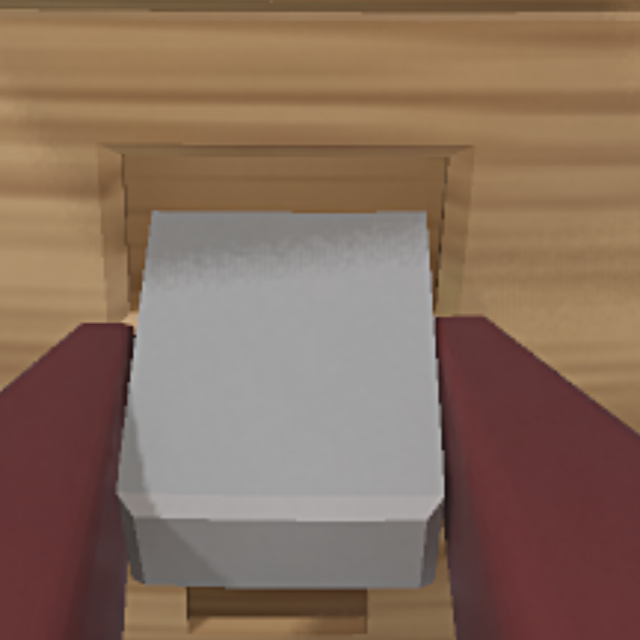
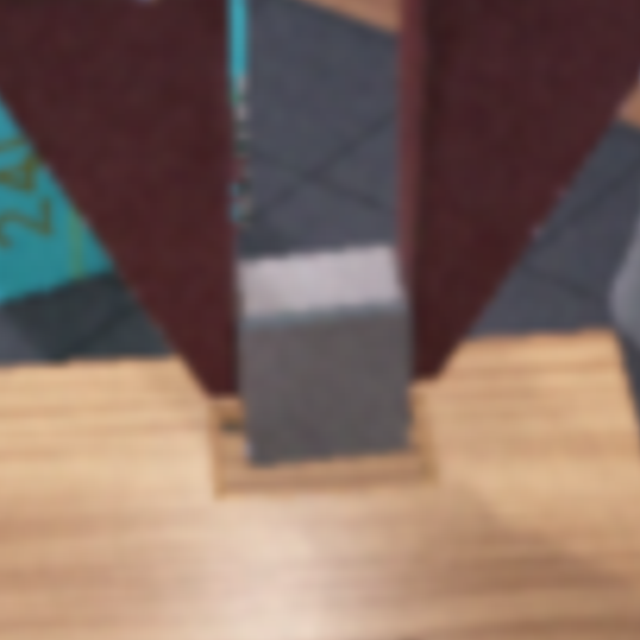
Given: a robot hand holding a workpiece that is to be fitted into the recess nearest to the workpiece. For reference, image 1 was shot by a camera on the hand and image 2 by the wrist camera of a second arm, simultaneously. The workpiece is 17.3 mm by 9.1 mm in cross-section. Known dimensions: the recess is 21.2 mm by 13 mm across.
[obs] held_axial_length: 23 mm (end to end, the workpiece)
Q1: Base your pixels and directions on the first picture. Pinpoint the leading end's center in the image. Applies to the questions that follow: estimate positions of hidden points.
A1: (290, 251)
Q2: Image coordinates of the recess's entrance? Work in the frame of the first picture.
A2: (284, 247)
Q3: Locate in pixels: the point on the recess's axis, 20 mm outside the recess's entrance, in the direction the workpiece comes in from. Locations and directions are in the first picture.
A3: (290, 456)
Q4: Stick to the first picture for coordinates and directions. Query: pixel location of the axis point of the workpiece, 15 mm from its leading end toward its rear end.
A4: (284, 434)
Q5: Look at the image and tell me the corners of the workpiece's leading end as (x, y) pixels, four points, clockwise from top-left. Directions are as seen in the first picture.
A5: (169, 211), (410, 212), (405, 288), (176, 287)
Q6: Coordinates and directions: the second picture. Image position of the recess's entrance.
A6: (321, 446)
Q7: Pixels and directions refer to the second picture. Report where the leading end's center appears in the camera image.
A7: (324, 435)
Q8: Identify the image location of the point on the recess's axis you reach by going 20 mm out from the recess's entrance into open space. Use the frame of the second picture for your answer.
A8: (320, 293)
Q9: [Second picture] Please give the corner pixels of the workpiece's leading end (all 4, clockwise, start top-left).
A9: (249, 417), (390, 401), (399, 452), (256, 468)
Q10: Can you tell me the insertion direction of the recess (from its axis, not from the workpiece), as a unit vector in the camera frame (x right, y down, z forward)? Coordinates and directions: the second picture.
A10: [0.06, 0.73, 0.68]
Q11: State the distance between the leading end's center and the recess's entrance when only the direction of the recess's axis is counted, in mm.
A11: 1.1
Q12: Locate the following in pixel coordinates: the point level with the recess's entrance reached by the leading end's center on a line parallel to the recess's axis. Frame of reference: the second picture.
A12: (324, 443)
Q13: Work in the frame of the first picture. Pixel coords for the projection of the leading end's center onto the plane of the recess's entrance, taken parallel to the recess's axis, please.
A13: (289, 241)
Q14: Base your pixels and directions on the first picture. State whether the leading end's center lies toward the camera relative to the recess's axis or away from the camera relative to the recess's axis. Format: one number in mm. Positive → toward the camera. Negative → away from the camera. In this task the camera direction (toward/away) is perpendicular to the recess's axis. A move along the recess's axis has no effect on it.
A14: 0.5
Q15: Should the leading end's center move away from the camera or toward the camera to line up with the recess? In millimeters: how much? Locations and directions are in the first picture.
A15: 0.5 mm away
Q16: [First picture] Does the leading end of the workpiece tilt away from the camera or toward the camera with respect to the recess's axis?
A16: toward
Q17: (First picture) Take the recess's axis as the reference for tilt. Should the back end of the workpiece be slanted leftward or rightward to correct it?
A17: It should be slanted rightward.
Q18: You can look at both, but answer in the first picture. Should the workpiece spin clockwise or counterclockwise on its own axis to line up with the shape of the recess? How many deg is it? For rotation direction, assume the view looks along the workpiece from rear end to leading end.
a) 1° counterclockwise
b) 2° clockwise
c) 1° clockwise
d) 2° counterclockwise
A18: b
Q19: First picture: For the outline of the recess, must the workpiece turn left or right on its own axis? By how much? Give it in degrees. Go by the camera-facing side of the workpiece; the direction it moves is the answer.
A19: 2° right
